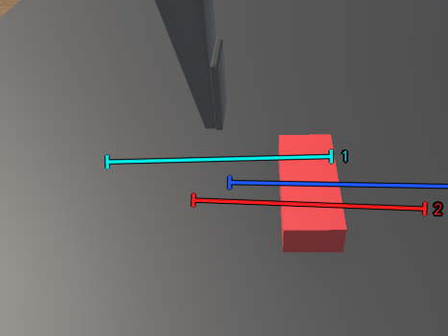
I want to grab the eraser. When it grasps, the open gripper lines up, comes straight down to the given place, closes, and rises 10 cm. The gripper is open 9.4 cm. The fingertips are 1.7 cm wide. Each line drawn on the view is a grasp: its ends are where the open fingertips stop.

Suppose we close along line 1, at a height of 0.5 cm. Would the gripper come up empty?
Yes.
